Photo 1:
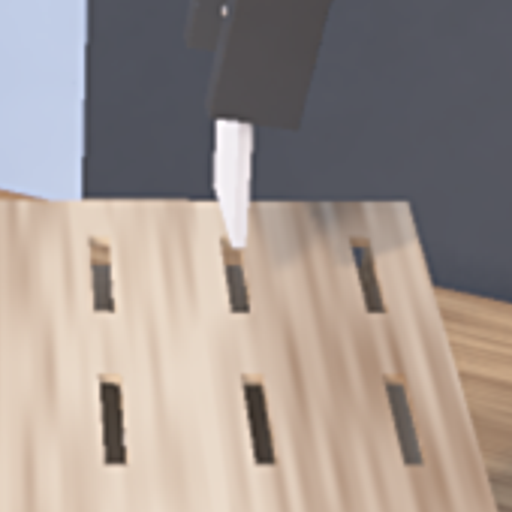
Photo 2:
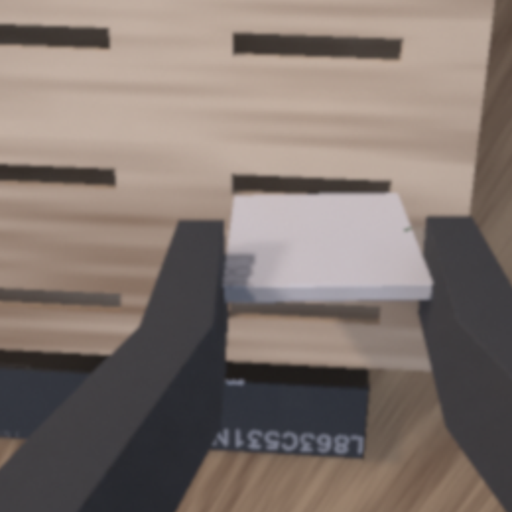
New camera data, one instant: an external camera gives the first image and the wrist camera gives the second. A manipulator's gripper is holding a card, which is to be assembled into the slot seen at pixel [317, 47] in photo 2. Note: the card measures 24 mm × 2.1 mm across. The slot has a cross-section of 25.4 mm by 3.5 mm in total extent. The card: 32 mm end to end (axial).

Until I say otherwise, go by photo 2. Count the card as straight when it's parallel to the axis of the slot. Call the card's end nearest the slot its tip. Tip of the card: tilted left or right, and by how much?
Left by 3°
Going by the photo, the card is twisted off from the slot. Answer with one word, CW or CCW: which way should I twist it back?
CW
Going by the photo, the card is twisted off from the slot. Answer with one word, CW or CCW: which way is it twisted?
CCW
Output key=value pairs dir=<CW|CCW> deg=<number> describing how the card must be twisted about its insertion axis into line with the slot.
dir=CW deg=2
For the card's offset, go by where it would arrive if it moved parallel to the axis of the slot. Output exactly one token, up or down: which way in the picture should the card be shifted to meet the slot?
up
